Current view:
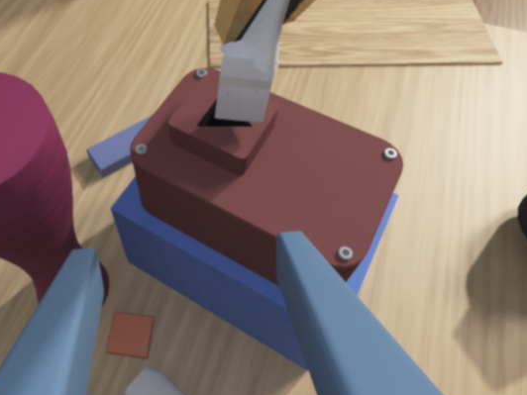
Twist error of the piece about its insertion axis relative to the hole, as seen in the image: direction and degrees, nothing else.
clockwise 4°
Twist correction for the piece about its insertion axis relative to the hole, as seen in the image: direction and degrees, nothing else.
counterclockwise 4°
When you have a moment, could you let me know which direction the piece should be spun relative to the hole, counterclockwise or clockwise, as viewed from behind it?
Counterclockwise
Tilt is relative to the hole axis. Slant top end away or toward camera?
toward
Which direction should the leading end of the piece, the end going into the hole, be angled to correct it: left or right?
right
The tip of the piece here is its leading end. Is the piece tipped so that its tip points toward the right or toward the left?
Its tip points toward the left.
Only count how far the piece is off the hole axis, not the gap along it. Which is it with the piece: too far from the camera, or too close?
Too close to the camera, 2.5 mm.
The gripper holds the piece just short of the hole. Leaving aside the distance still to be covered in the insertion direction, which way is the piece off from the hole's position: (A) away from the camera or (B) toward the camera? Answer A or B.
B
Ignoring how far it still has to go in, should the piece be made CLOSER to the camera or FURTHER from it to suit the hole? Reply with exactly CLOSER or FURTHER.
FURTHER
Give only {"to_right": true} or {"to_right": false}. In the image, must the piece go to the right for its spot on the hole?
{"to_right": false}
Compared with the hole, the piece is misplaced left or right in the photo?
Right
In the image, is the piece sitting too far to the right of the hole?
Yes
